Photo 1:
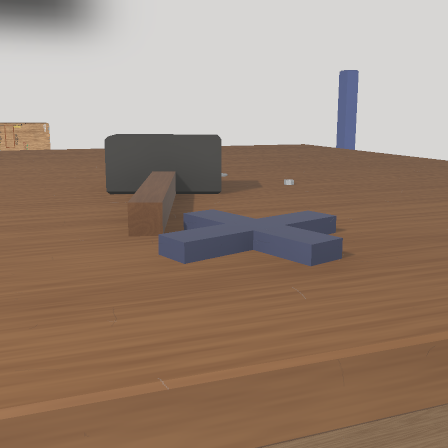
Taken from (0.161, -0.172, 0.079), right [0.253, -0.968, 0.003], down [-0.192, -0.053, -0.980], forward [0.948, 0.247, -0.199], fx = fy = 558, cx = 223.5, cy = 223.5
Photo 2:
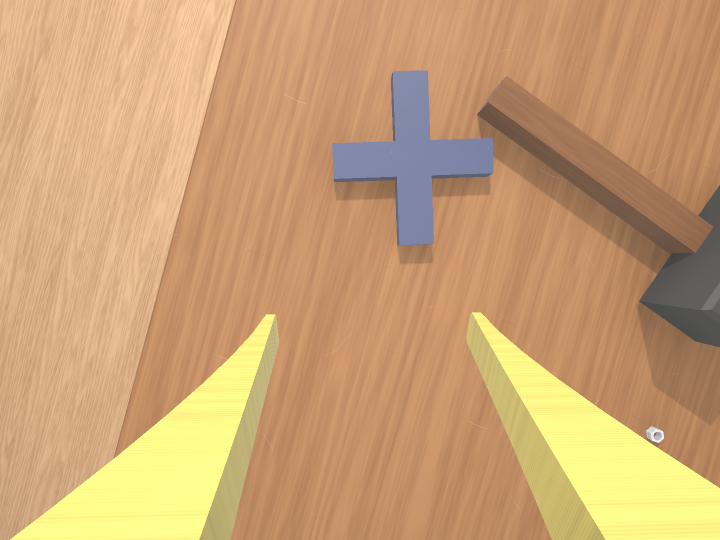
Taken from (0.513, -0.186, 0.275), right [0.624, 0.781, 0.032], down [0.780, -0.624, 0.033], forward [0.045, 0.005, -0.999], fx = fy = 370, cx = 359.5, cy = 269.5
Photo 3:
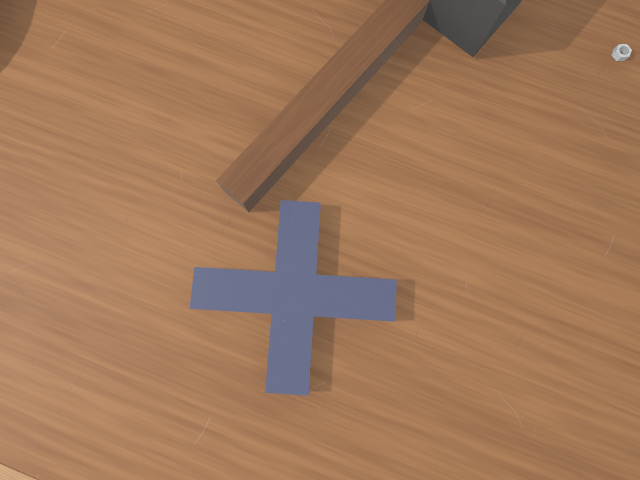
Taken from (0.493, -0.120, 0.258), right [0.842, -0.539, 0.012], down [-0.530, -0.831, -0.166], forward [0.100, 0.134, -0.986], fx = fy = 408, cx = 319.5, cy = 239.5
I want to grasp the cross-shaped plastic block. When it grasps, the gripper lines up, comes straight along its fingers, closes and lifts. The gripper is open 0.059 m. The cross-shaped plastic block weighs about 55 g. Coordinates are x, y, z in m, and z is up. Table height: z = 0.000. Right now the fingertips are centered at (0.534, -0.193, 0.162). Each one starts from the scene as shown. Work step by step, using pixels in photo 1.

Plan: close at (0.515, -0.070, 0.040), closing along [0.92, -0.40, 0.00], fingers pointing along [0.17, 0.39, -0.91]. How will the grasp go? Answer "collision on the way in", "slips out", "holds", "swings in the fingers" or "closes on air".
Open fingertips: (181, 174) and (238, 167)
Their height above the table: 0.040 m
Way in: clear.
Between the pads: nothing. They close 0.029 m short of it.
Answer: closes on air

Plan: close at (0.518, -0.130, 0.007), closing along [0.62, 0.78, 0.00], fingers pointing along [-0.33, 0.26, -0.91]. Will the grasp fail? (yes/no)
Open fingertips: (271, 216) and (335, 230)
Their height above the table: 0.007 m
Way in: clear.
The fingers overlap it by 0.007 m from their tips.
Width at the pads: 0.024 m
Once gripped, the pads press on it head-on.
Weight: about 55 g
Center of mass: (254, 233)
The pads can hold that.
Answer: no

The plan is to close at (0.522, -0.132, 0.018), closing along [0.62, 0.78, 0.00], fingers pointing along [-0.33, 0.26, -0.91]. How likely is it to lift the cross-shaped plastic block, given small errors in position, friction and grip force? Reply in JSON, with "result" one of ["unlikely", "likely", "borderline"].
Open fingertips: (275, 200) and (340, 212)
Their height above the table: 0.018 m
Way in: clear.
Between the pads: nothing. They close 0.005 m short of it.
Answer: {"result": "unlikely"}

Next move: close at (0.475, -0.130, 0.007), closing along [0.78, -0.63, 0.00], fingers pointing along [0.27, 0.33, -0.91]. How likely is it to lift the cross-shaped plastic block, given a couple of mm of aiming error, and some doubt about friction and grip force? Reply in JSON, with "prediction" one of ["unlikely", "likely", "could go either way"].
Open fingertips: (251, 244) and (326, 231)
Their height above the table: 0.007 m
Way in: clear.
The fingers overlap it by 0.007 m from their tips.
Width at the pads: 0.025 m
Once gripped, the pads press on it about 5° from head-on.
Weight: about 55 g
Center of mass: (254, 233)
The pads can hold that.
Answer: {"prediction": "likely"}
